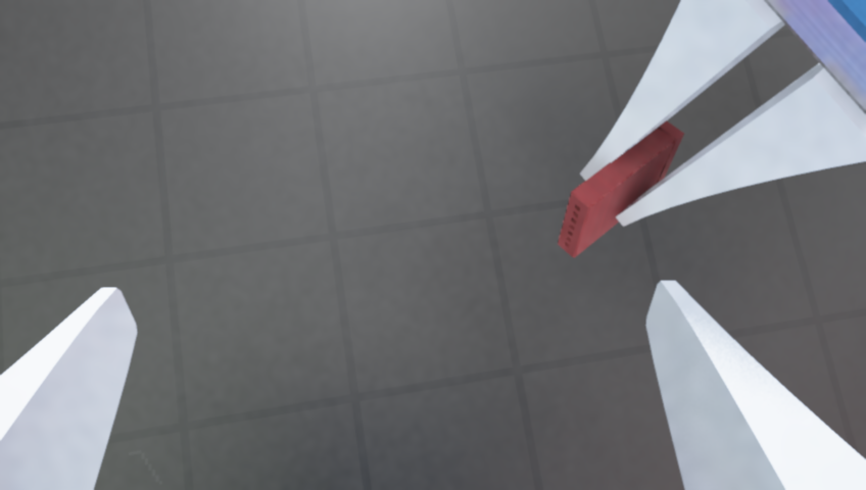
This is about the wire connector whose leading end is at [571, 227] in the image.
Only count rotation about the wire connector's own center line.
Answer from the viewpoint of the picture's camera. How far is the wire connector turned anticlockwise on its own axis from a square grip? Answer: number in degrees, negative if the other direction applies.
+20
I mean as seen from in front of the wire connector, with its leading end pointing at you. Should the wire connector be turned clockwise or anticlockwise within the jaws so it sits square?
clockwise
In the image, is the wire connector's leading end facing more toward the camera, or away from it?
toward
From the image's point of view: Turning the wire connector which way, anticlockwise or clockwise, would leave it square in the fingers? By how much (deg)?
20° clockwise
